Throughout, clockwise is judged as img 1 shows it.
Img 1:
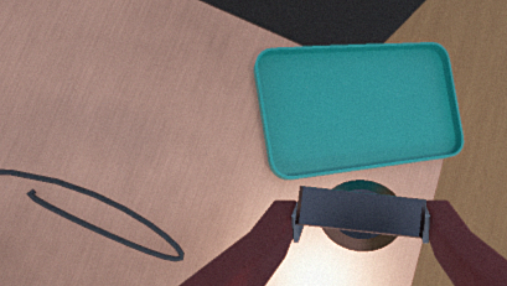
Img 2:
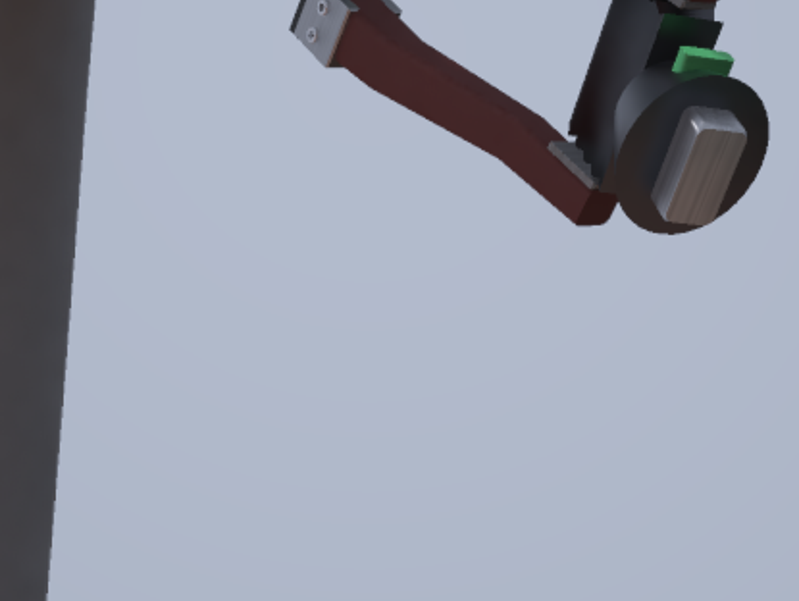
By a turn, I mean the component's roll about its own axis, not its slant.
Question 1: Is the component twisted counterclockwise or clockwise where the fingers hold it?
clockwise
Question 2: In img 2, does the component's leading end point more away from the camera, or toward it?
toward
